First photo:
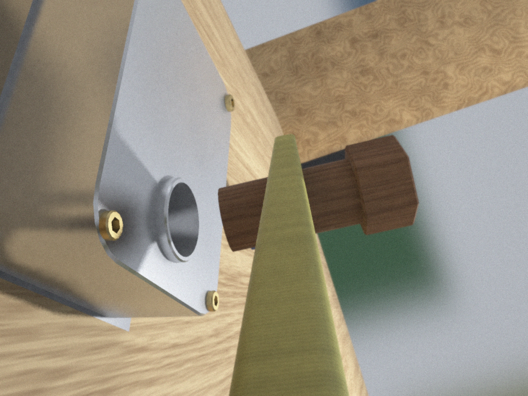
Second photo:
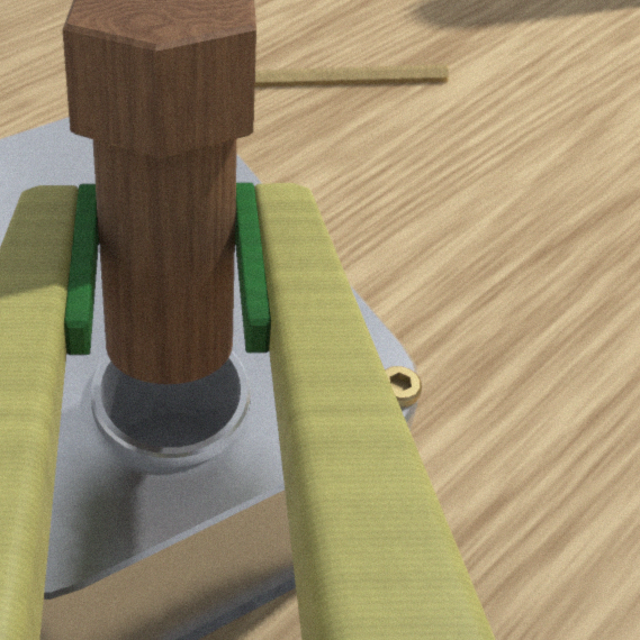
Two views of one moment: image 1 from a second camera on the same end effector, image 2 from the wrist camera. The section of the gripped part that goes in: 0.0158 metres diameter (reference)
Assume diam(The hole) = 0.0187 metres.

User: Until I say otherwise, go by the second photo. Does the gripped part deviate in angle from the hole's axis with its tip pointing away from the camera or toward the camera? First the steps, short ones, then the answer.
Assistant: If it were straight, the gripped part would be seen about 38° from end-on
It's seen about 52° from end-on
Its back end leans 52 - 38 = 14° away from the camera, so its tip points toward the camera
Answer: toward

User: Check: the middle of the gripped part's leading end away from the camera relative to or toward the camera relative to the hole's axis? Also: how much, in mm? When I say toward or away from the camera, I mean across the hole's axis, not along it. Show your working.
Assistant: The second photo: tip at (169, 342), hole at (170, 387)
The first photo: tip at (226, 219), hole at (184, 219)
Let g be the gap along the axis, d the offset away from the second photo's camera, and s the offset to the right in the second photo
s ≈ -0.1 mm
In the second photo it looks 5.5 mm out along the axis: 0.59 g + 0.81 d = 5.5
In the first photo it looks 10.0 mm out along the axis: 0.92 g + 0.32 d + 0.25 s = 10.0
Solving: g = 11.4 mm, d = -1.5 mm
Answer: 1.5 mm toward

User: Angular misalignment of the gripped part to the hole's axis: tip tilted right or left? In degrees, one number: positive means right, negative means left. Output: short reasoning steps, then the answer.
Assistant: Tip at (169, 342)
30 mm back along its center line: (164, 125)
If it were straight, that would be at (166, 161)
The difference has a component of 1.8 px left
At about 9.44 px/mm, that's 1.8 / 9.44 = 0.2 mm
Its back end leans asin(0.2 / 30) = 0° that way
Answer: 0
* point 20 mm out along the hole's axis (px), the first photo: (261, 213)
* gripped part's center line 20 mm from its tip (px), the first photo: (307, 201)
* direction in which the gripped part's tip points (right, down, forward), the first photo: [-0.97, 0.22, 0.07]
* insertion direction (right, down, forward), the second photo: [0.00, 0.70, 0.72]
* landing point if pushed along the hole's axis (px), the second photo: (170, 396)
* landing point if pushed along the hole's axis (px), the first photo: (182, 223)
